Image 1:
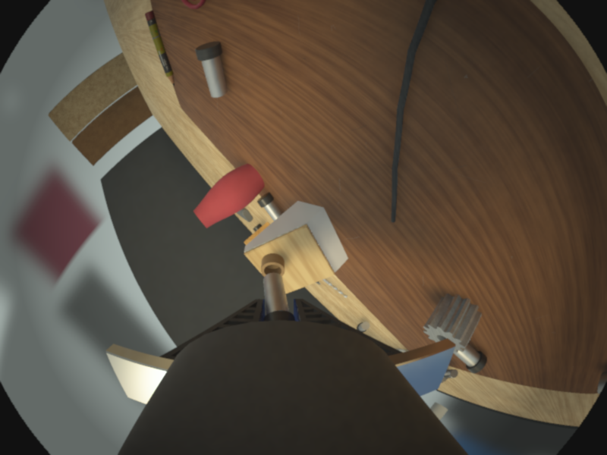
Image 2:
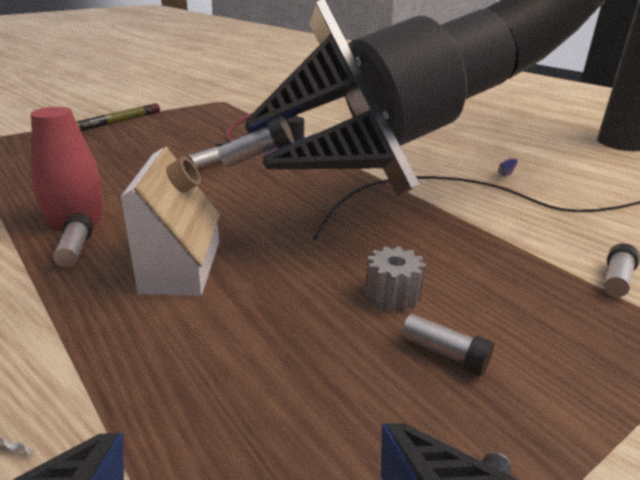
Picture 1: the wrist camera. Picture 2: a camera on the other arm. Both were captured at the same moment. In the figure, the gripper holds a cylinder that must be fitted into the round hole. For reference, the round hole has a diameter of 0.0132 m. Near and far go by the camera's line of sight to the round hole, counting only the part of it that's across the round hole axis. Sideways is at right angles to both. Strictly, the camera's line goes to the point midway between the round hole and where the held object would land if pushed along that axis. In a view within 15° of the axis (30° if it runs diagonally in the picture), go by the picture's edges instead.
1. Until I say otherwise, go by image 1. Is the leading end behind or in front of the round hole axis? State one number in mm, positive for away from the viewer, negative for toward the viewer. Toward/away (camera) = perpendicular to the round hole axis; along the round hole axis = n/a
-9.3
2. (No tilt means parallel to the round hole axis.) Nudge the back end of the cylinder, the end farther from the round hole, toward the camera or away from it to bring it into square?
Away from it
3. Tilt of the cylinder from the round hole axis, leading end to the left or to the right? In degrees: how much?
Left, 6°
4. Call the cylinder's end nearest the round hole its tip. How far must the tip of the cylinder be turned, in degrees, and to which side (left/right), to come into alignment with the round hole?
6 degrees, right
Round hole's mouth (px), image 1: (272, 271)
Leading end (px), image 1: (272, 280)
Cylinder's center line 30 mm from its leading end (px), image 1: (278, 316)
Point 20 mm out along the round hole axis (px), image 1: (272, 291)
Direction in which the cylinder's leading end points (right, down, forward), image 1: [-0.20, -0.48, 0.85]
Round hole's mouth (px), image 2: (190, 170)
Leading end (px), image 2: (223, 157)
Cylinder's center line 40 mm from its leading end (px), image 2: (287, 130)
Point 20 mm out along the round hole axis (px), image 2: (219, 153)
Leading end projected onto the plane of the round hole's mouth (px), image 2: (199, 172)
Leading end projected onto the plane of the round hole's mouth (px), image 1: (273, 261)
